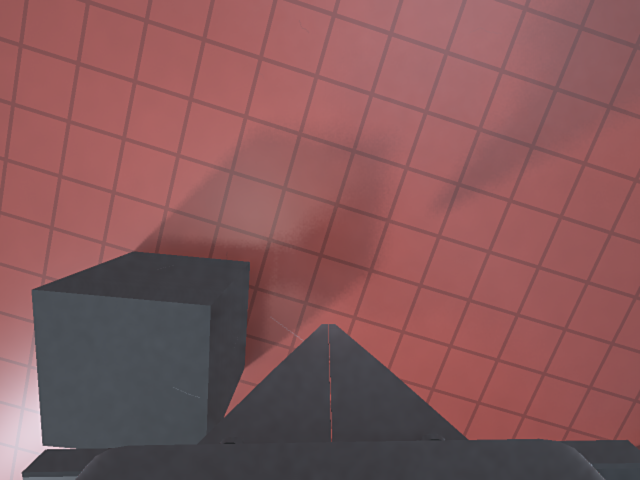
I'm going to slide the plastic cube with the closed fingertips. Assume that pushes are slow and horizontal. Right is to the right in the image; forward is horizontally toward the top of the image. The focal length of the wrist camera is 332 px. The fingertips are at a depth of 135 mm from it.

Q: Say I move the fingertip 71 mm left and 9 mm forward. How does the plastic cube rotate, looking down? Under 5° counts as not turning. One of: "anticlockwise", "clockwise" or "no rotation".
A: anticlockwise

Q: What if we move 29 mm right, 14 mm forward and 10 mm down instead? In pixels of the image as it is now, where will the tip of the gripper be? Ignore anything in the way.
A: (397, 289)

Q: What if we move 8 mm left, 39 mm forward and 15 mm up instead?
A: (305, 240)
